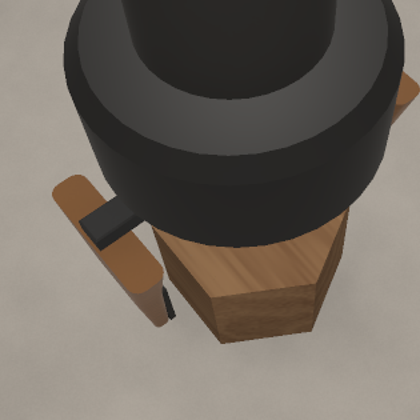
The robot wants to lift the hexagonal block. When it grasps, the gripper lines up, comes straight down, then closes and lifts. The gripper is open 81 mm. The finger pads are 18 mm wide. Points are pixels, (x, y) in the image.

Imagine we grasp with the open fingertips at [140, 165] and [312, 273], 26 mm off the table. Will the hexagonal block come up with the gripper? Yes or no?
No
